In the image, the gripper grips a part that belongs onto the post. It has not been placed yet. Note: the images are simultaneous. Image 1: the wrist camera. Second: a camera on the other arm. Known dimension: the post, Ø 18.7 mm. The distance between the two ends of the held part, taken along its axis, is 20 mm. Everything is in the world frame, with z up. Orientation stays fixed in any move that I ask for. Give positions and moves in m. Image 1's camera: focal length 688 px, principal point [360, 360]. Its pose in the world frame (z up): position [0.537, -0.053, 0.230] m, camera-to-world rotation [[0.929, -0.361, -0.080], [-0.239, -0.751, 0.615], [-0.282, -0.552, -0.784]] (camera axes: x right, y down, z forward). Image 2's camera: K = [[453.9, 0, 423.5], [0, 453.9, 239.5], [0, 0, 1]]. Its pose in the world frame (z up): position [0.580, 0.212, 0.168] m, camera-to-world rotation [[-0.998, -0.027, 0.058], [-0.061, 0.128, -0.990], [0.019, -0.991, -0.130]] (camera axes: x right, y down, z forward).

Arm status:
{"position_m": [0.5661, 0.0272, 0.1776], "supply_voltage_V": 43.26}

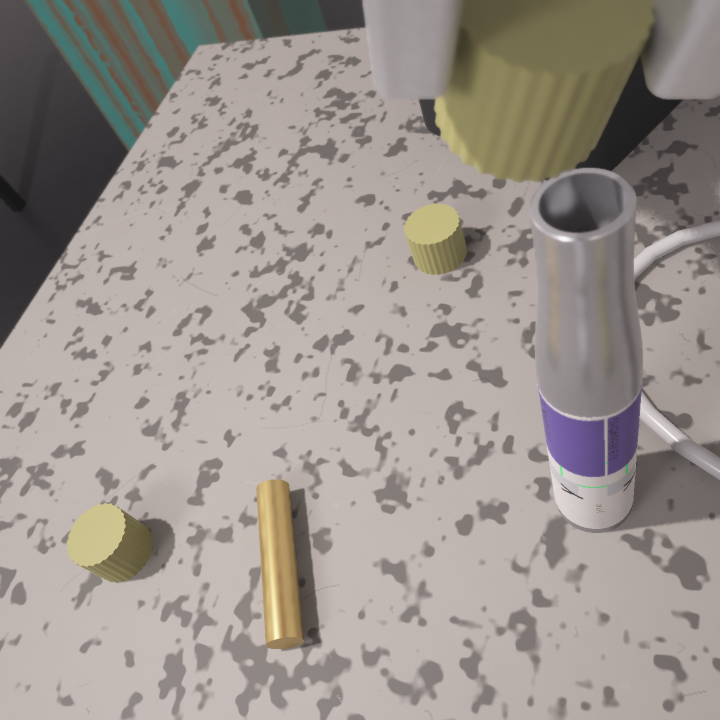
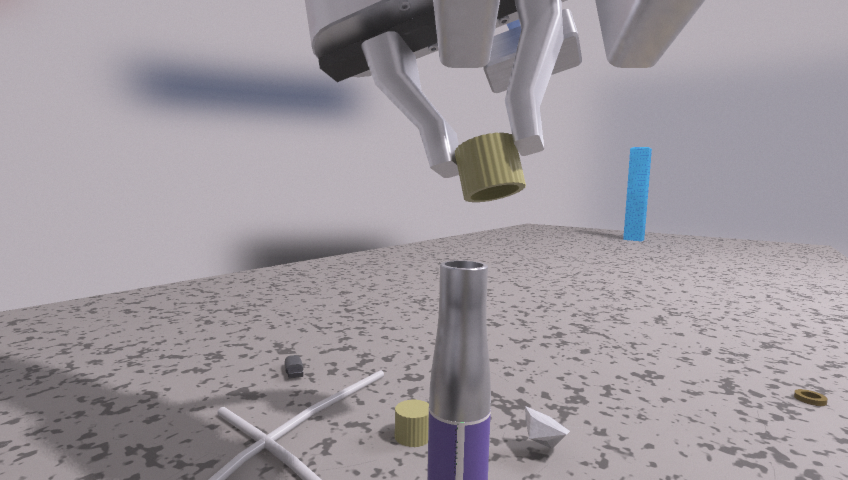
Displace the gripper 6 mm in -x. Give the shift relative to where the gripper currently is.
[-0.0060, 0.0000, 0.0000]
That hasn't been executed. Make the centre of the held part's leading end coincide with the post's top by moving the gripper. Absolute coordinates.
[0.5774, 0.0323, 0.1497]
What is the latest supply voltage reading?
43.26 V
